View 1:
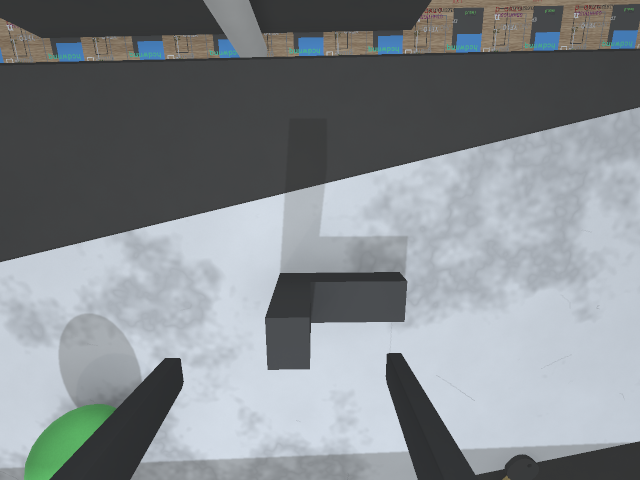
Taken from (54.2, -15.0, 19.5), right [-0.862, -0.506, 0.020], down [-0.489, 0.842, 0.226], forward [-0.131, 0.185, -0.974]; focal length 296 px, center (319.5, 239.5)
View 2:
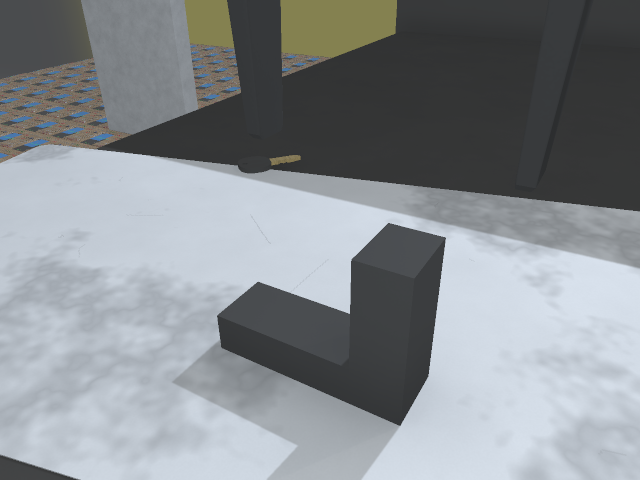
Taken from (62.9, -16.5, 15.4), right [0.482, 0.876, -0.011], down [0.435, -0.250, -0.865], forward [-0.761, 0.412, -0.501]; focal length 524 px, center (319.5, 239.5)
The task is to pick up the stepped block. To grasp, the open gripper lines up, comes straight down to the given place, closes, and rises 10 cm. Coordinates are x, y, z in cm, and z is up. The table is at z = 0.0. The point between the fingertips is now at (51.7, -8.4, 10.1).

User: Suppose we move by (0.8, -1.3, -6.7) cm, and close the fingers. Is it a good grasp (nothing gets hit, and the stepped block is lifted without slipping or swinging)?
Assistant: No

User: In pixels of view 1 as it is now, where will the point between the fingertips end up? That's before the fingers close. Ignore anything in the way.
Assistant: (294, 269)

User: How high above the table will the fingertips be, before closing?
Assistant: 3.4 cm

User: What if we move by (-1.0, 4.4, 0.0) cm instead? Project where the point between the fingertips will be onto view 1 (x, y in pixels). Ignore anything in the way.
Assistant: (252, 462)

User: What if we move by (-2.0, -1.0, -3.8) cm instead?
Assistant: (337, 319)

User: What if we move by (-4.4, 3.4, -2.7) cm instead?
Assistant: (335, 423)

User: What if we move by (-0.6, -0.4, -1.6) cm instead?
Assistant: (305, 342)
